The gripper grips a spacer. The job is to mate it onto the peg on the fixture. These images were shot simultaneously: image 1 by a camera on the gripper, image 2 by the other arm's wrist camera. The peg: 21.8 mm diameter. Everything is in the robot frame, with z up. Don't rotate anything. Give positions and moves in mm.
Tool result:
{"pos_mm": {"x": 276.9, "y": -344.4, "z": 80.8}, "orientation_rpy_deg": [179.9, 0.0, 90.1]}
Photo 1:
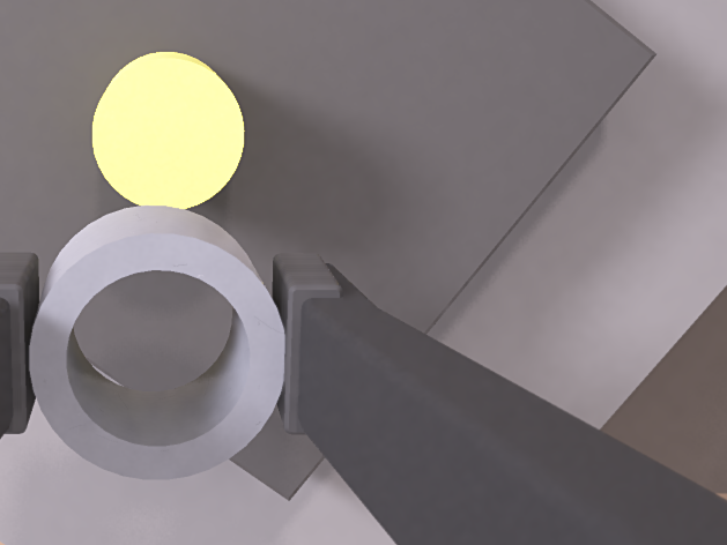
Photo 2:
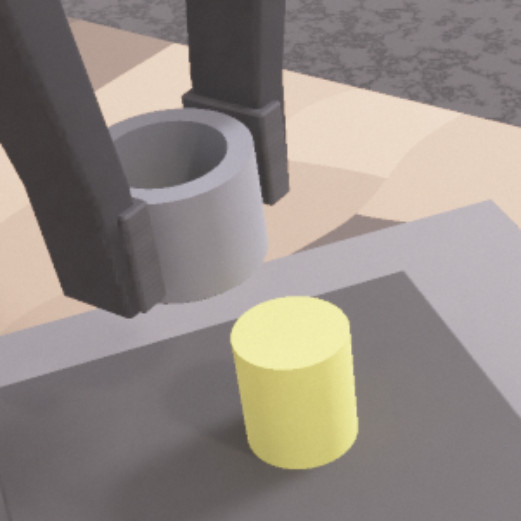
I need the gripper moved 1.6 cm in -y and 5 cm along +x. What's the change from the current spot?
{"x": 50.0, "y": -16.0, "z": 0.0}
